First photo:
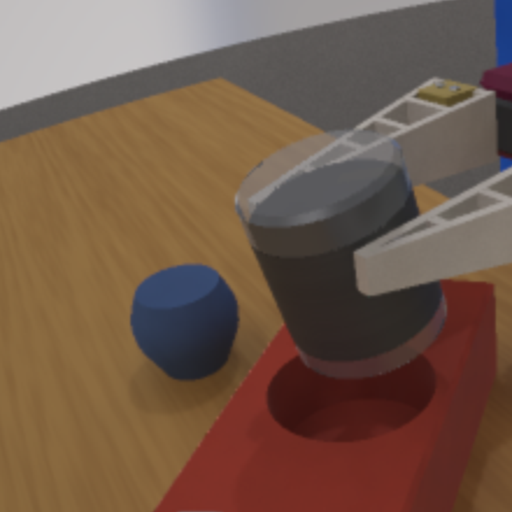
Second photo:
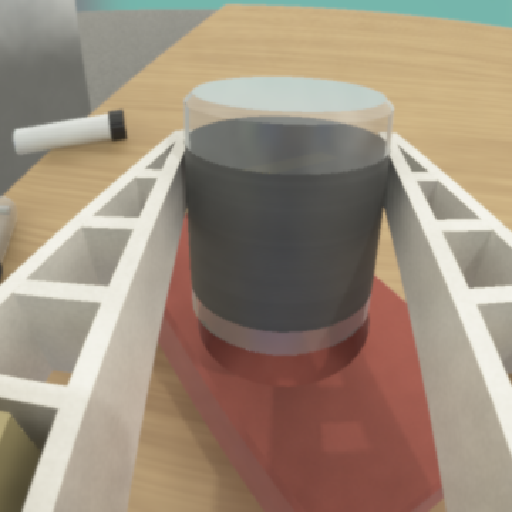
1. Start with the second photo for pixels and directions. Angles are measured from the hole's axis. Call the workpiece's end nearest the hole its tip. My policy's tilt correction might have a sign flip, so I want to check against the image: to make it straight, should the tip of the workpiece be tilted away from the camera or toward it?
The tip should be tilted away from the camera.

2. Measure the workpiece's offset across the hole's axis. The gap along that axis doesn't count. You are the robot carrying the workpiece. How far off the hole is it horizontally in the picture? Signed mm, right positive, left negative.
-1.0 mm

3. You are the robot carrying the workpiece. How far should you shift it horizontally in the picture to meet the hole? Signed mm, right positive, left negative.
+1.0 mm

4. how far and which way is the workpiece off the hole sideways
1.0 mm left

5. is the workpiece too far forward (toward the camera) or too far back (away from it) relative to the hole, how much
too far forward, 10.8 mm

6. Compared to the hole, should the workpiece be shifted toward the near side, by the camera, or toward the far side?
Toward the far side, 10.8 mm.
